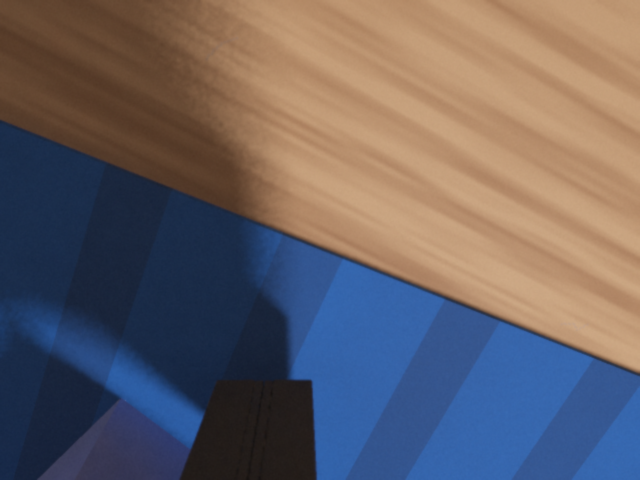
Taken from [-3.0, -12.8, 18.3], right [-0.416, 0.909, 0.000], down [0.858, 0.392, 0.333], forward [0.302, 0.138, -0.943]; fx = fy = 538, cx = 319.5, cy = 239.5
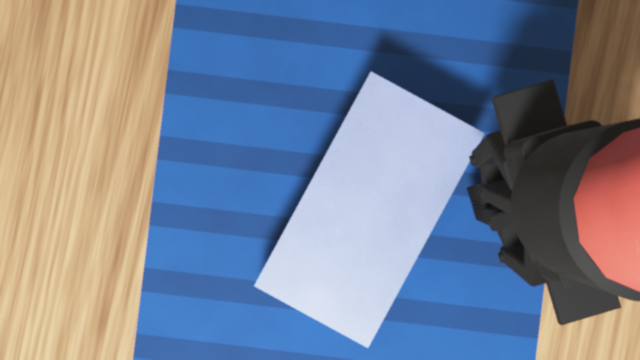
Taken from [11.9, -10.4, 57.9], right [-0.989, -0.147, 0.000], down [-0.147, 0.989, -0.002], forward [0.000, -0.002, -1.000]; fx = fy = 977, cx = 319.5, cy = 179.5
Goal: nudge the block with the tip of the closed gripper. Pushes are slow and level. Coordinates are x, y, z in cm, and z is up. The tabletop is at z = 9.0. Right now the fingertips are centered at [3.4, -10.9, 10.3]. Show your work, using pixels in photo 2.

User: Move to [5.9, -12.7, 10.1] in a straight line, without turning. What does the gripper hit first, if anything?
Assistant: Path of the gripper's tip: [494, 196] to [447, 152]
Height above the table: 1.3 cm to 1.1 cm
After 0.9 cm, a finger hits the block at [462, 172].
Answer: The block
